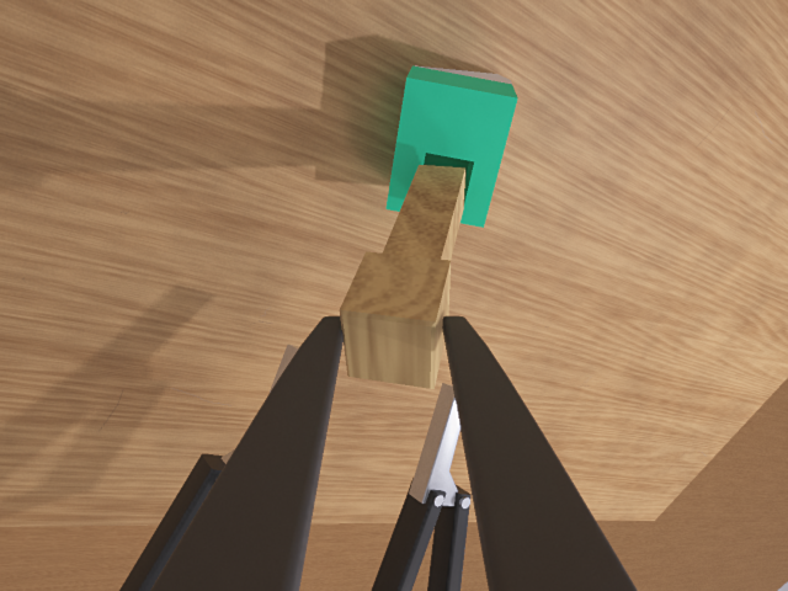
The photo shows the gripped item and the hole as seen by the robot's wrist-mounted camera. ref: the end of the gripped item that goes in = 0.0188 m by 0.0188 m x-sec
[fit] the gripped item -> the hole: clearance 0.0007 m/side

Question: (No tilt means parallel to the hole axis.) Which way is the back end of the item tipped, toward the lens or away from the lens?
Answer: Away from the lens
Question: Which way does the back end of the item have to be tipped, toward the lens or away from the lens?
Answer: Toward the lens
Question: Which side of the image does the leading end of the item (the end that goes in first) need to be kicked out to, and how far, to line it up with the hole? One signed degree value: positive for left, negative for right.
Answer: 6°
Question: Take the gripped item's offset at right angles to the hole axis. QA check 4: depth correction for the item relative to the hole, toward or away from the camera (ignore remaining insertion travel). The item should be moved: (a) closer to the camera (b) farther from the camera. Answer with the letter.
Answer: a
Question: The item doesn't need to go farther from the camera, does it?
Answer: No, it doesn't.
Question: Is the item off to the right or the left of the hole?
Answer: It's off to the left.
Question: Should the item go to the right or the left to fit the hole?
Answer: It should go to the right.
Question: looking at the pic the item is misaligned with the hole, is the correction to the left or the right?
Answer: to the right
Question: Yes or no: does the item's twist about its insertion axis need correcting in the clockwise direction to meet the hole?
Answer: Yes
